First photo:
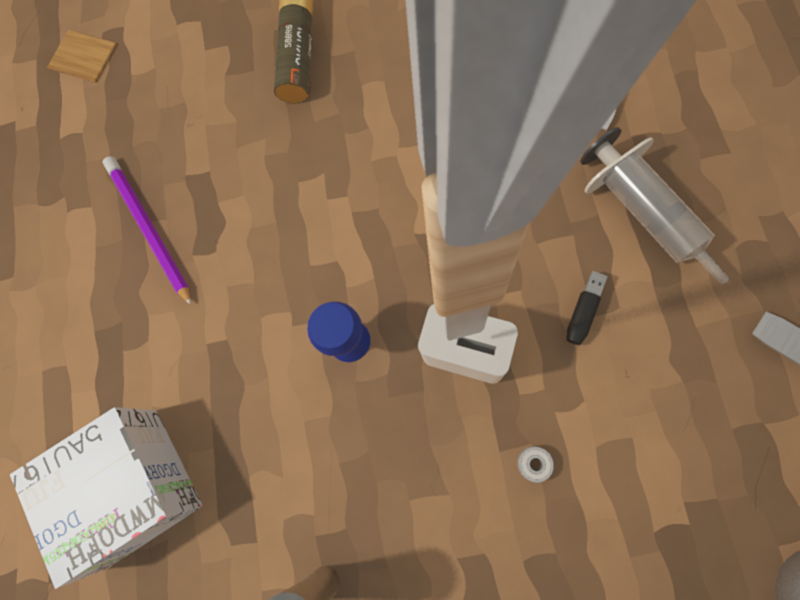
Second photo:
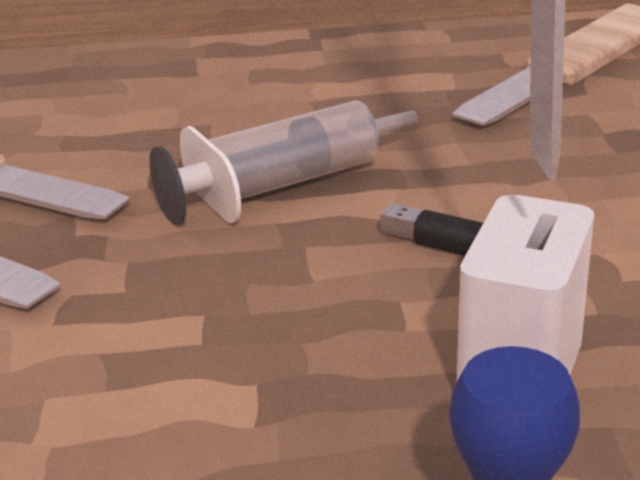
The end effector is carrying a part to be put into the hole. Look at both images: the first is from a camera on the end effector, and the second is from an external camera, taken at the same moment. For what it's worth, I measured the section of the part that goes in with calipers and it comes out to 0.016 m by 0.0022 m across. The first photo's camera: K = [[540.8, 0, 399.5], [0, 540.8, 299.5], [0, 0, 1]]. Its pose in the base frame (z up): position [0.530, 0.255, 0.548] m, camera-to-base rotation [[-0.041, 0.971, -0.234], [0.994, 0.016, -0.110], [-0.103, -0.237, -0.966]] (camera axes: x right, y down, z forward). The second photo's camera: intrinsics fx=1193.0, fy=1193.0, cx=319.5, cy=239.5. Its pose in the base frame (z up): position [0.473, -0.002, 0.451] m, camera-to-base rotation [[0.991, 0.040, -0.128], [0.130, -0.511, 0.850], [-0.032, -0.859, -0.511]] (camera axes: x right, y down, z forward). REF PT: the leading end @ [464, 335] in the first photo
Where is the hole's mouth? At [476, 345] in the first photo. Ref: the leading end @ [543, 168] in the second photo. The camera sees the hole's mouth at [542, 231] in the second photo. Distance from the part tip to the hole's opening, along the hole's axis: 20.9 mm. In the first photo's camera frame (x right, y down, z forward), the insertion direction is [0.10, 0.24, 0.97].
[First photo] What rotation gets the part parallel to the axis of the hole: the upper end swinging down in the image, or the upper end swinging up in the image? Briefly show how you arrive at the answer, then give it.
Leading end at [464, 335]
50 mm back along its center line: [468, 304]
If it were straight, that would be at [466, 309]
The difference has a component of 5.9 px up in the image
At about 2.86 px/mm, that's 5.9 / 2.86 = 2.1 mm
Its upper end leans asin(2.1 / 50) = 2° that way, so its leading end points down in the image
Answer: down

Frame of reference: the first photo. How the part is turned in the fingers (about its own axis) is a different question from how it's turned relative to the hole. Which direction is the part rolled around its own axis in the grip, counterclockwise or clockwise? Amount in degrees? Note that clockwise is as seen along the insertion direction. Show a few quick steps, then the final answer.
Across its leading end, its midline runs from [448, 339] to [480, 331]
Square in the fingers, that would run from [448, 339] to [480, 331]
So it's rolled about 0°
Answer: 0°

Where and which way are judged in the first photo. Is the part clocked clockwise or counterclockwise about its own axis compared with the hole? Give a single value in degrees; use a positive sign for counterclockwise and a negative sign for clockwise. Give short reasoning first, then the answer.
Across its leading end, its midline runs from [448, 339] to [480, 331]
Matched to the hole, that would run from [448, 331] to [480, 339]
So it's rolled about 31° counterclockwise
Answer: 31

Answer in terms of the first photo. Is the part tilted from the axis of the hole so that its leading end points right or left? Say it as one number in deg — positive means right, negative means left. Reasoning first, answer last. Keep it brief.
Leading end at [464, 335]
50 mm back along its center line: [468, 304]
If it were straight, that would be at [466, 309]
The difference has a component of 2.1 px right
At about 2.96 px/mm, that's 2.1 / 2.96 = 0.7 mm
Its upper end leans asin(0.7 / 50) = 1° that way, so its leading end points left
Answer: -1

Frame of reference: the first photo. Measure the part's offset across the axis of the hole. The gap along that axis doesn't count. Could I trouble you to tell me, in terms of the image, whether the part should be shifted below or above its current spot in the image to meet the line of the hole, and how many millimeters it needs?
Below, 1.3 mm

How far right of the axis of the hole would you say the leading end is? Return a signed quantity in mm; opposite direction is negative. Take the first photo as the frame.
-5.7

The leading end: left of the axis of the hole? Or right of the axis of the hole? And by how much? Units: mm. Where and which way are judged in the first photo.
5.7 mm left
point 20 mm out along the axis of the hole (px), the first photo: [477, 338]
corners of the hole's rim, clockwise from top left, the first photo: [458, 335], [496, 346], [494, 355], [456, 345]
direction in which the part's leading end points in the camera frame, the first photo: [0.09, 0.28, 0.96]
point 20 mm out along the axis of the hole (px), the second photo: [547, 160]
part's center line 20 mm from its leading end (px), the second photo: [545, 91]
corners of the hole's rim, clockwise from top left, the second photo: [541, 213], [558, 215], [542, 250], [524, 247]
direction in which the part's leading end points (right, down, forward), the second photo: [0.07, 0.87, 0.49]
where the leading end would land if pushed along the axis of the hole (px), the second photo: [538, 242]
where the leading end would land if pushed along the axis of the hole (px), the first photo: [463, 343]

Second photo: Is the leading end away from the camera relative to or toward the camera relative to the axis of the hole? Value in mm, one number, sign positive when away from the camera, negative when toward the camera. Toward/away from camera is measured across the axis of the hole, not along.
-5.8

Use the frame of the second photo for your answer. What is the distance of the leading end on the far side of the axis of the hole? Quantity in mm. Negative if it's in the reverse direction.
-5.8
